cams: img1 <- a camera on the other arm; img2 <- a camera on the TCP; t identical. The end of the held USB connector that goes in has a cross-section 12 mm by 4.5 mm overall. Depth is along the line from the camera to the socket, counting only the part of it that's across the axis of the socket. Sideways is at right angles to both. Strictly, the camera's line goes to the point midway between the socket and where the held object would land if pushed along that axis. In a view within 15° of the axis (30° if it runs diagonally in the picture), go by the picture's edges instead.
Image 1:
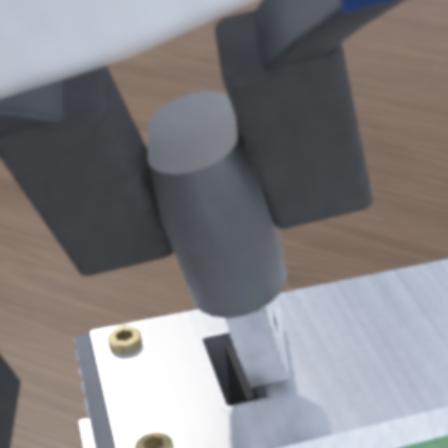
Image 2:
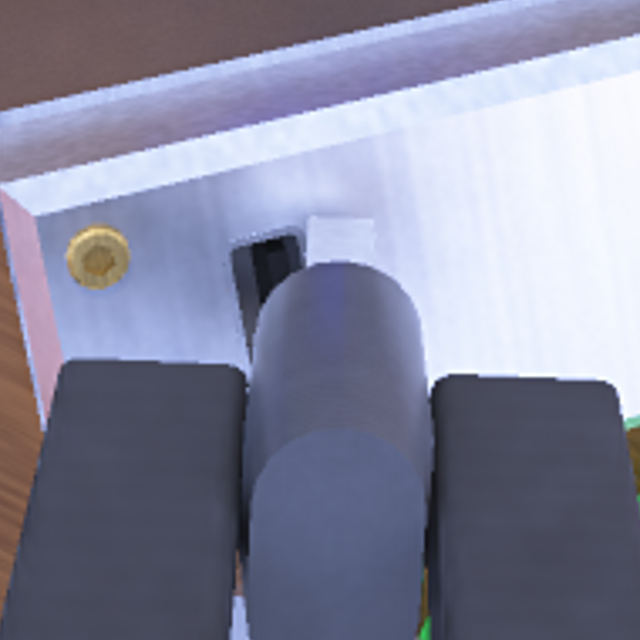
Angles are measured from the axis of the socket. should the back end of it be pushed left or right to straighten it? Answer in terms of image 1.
right
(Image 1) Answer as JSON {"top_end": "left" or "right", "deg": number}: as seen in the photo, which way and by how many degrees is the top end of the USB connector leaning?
{"top_end": "left", "deg": 12}
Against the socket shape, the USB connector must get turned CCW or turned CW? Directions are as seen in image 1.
CCW
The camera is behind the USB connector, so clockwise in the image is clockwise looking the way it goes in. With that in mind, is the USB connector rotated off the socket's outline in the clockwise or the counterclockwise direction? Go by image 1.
It's rotated off in the clockwise direction.
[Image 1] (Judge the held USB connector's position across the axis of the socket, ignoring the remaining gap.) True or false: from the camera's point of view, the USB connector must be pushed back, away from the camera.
False
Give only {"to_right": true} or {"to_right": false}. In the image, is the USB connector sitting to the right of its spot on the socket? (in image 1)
{"to_right": true}
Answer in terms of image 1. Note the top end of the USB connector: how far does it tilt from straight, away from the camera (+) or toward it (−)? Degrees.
-4°
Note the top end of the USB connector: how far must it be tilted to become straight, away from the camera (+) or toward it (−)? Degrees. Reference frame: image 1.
4°
